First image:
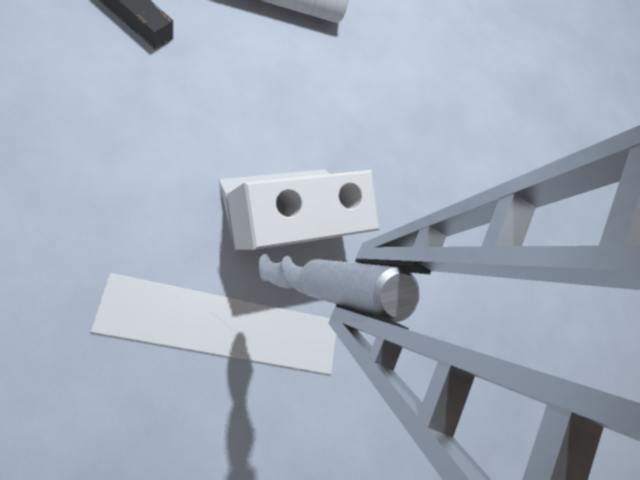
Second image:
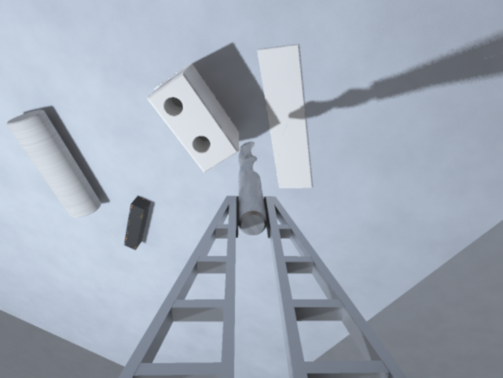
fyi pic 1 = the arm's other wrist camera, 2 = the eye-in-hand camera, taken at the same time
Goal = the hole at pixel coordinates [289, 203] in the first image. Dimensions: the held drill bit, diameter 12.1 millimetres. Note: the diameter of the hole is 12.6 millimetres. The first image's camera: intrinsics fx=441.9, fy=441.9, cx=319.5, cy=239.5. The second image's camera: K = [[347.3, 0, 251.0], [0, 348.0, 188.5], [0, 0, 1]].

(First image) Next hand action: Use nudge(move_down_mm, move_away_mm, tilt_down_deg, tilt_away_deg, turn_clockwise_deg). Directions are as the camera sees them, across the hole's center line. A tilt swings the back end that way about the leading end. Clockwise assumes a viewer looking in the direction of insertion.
nudge(-27.8, 15.8, -1, -2, 0)
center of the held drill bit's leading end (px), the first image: (265, 267)
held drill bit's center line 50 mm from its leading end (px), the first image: (305, 275)
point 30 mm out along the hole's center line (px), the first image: (311, 196)
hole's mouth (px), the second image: (201, 144)
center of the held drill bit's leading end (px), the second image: (246, 146)
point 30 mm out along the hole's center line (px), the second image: (197, 160)
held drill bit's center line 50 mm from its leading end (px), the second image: (248, 173)
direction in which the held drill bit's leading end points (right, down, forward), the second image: [-0.04, -0.42, 0.91]
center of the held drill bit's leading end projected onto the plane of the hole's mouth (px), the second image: (246, 143)
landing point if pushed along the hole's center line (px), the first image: (261, 266)

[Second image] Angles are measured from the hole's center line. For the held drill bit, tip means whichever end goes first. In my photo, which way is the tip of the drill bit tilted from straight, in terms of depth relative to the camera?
Away from the camera

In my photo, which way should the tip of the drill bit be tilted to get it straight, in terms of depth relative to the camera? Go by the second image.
Toward the camera
